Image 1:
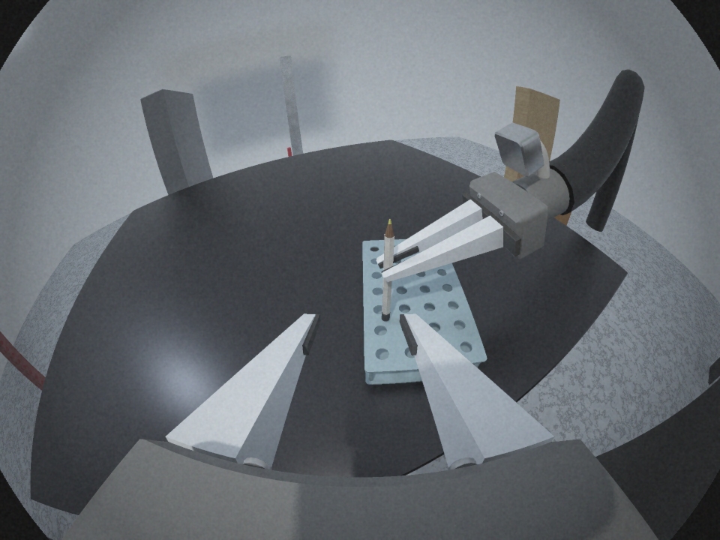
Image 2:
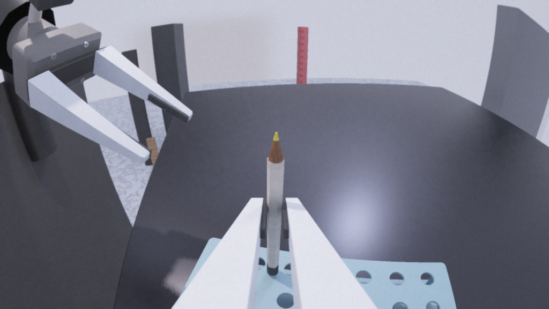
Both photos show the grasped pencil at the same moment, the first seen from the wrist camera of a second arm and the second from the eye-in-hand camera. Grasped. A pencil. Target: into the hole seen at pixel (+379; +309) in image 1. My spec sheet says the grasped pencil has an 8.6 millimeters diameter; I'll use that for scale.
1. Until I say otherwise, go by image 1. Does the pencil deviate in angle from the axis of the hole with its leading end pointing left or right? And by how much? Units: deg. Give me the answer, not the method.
left, 1.0 degrees
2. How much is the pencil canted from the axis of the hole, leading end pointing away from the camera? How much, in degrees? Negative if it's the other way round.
-1.5
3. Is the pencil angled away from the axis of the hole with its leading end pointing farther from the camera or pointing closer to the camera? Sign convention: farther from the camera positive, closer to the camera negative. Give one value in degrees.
-1.5
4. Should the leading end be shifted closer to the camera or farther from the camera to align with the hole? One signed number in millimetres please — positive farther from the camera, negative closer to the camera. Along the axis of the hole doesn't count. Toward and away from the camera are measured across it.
+14
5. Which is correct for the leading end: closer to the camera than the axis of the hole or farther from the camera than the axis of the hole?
closer
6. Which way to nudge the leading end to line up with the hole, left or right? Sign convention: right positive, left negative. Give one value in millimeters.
-7
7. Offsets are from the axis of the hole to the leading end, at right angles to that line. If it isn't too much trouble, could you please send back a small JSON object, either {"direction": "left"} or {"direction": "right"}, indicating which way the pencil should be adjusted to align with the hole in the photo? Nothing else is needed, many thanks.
{"direction": "left"}
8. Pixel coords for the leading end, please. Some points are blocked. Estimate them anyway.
x=385, y=318
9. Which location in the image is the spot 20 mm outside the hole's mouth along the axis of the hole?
x=379, y=296
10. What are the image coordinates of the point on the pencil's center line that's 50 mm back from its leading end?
x=387, y=283
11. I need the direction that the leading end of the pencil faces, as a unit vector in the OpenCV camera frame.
[0.04, 0.77, 0.63]
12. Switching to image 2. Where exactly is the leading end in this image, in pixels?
x=272, y=271
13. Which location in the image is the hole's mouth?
x=292, y=269
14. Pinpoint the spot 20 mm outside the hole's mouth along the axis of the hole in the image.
x=293, y=254
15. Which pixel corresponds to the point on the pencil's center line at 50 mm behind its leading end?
x=273, y=228
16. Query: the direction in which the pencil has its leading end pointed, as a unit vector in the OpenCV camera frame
[-0.02, 0.85, 0.52]
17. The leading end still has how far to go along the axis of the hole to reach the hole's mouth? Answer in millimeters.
1 mm
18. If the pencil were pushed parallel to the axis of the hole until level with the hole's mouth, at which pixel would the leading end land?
x=272, y=272
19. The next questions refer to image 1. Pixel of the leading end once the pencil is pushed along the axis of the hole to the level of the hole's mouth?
x=385, y=319
